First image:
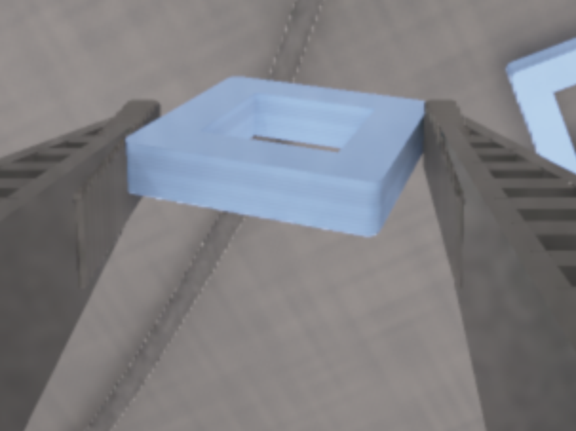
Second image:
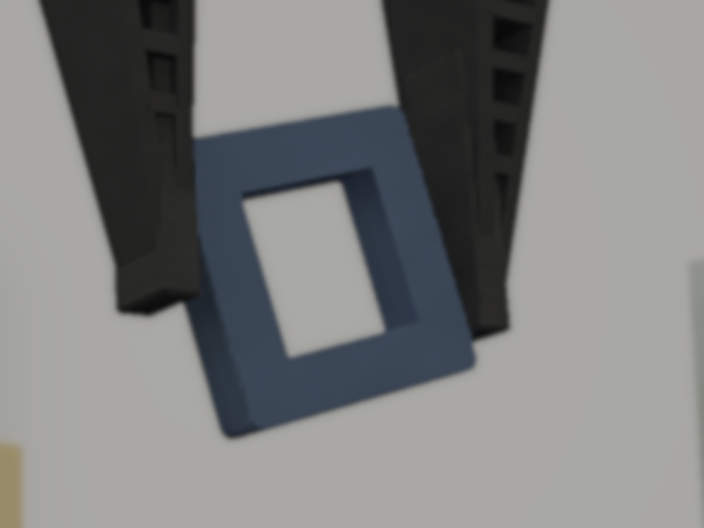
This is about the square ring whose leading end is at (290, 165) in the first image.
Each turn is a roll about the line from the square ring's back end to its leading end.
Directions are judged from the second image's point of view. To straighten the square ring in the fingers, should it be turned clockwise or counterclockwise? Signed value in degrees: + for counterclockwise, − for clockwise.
-16
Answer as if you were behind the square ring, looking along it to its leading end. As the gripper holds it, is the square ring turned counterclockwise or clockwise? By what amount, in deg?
16° clockwise
